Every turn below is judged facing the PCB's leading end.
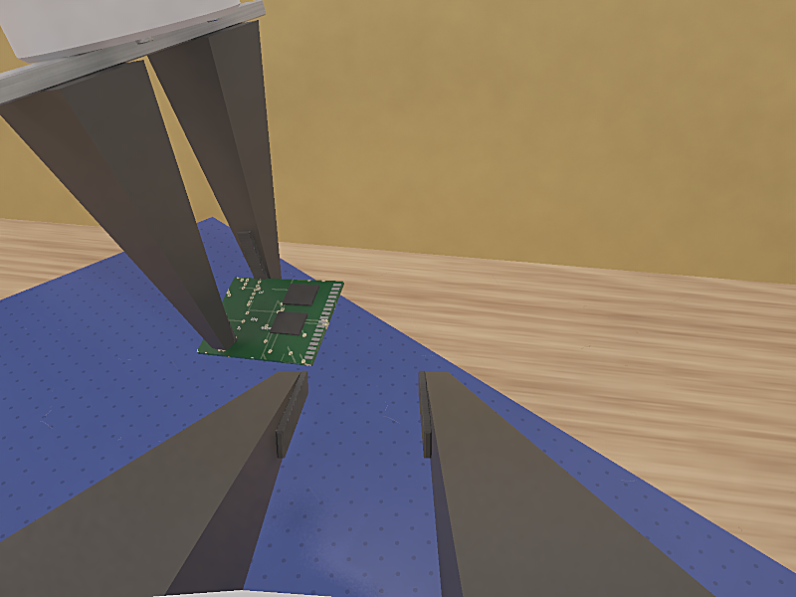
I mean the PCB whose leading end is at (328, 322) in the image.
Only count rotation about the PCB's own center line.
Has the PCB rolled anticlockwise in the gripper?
yes

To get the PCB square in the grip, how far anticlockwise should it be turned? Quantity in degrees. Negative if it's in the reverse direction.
-22
